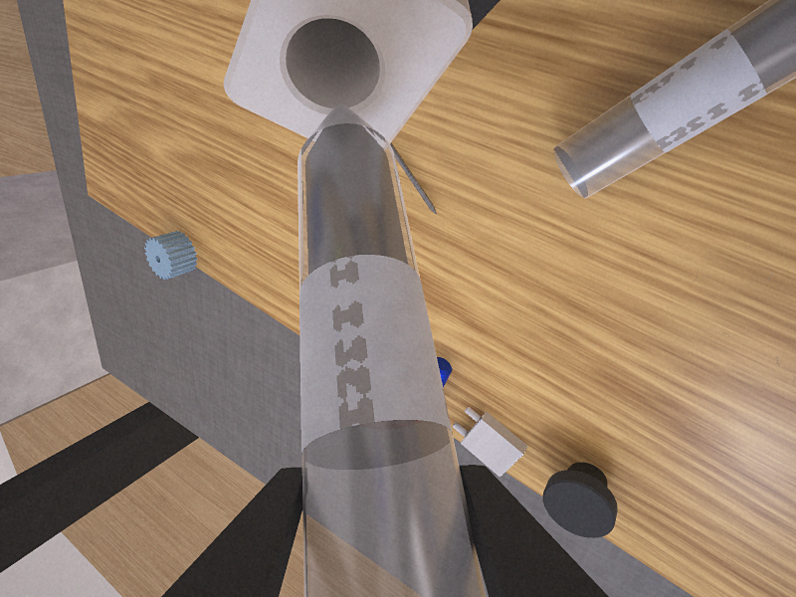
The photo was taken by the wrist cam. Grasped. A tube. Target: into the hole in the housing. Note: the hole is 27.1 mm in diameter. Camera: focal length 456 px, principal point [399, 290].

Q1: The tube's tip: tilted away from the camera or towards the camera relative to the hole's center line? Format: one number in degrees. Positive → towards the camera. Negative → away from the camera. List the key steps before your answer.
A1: Tip at [341, 114]
50 mm back along its center line: [355, 239]
If it were straight, that would be at [330, 244]
The difference has a component of 6.5 px towards the camera
At about 2.73 px/mm, that's 6.5 / 2.73 = 2.4 mm
Its rear end leans asin(2.4 / 50) = 3° that way, so its tip points away from the camera
Final answer: -3

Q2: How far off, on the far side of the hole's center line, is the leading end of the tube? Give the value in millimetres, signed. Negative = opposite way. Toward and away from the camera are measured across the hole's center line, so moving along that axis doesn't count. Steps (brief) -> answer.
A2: Tip at [341, 114], hole at [333, 70]
Gap along the axis ≈ 6.8 mm
Pushed straight in, it lands at [342, 101]
Its miss has a component of 28.9 px away from the camera
Scale that way ≈ 3.09 px/mm
Offset = 28.9 / 3.09 = 9.4 mm
Final answer: +9.4

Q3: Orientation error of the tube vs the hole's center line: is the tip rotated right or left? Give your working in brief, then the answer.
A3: Tip at [341, 114]
50 mm back along its center line: [355, 239]
If it were straight, that would be at [330, 244]
The difference has a component of 23.7 px right
At about 4.27 px/mm, that's 23.7 / 4.27 = 5.6 mm
Its rear end leans asin(5.6 / 50) = 6° that way, so its tip points left
Final answer: left

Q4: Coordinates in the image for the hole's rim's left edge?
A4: [285, 61]

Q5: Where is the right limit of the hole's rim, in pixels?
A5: [379, 78]

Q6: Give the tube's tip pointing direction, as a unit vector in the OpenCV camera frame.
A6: [-0.14, -0.81, 0.57]

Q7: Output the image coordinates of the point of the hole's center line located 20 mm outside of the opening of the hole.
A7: [328, 112]

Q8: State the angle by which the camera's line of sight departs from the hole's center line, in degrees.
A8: 31°

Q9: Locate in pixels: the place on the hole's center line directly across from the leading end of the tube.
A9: [331, 84]
